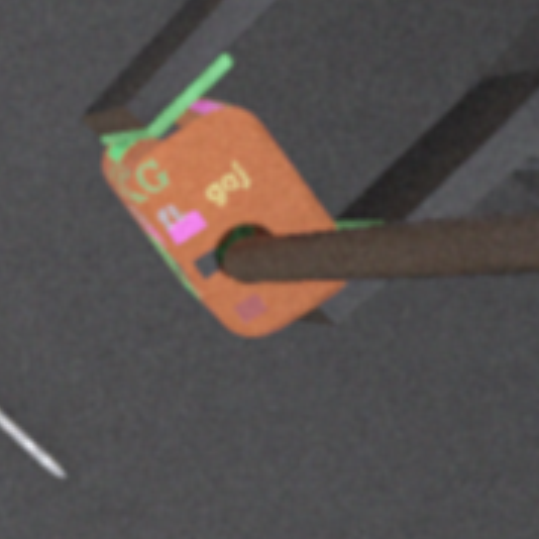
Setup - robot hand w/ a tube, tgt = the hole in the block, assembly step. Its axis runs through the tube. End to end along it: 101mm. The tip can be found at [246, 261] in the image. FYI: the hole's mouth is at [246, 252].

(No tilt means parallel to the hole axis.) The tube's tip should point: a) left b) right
b

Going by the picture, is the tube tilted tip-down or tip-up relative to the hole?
tip-down
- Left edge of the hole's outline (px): [214, 251]
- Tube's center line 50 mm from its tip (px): [464, 245]
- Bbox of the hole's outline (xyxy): [214, 222, 279, 282]
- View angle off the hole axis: 17 degrees
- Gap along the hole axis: 7.3 mm
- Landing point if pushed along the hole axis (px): [235, 252]
